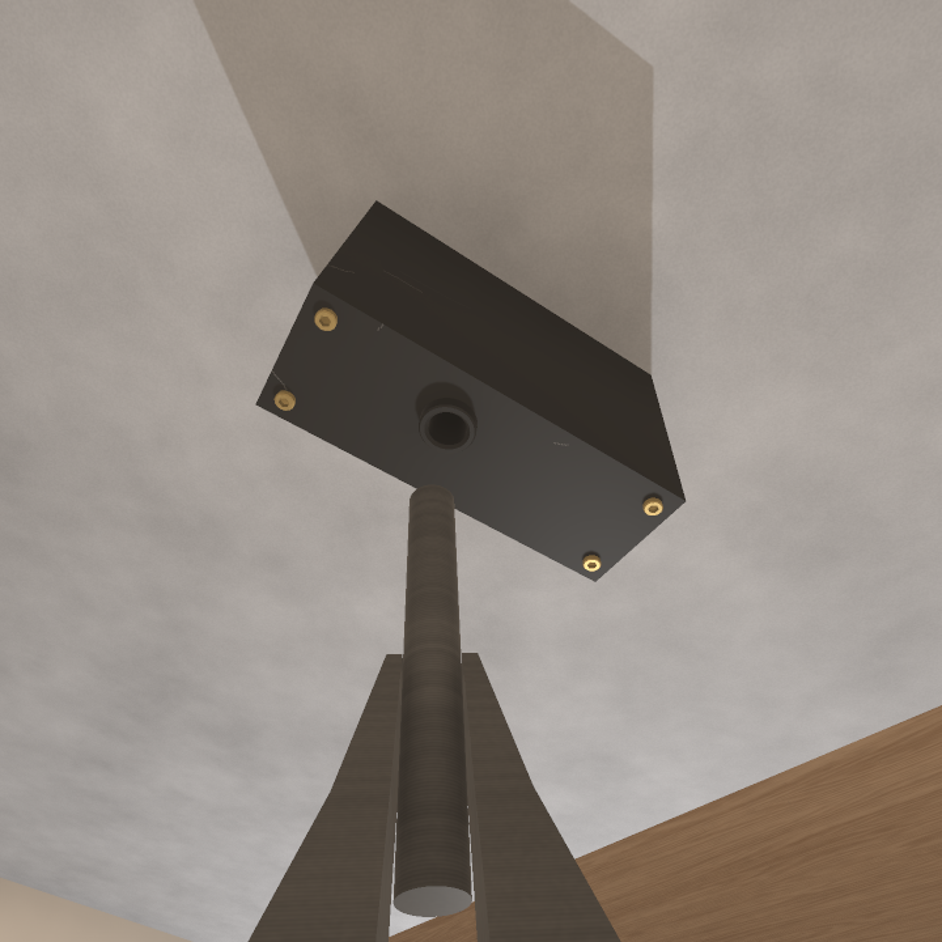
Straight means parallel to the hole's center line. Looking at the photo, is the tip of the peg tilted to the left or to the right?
To the left.
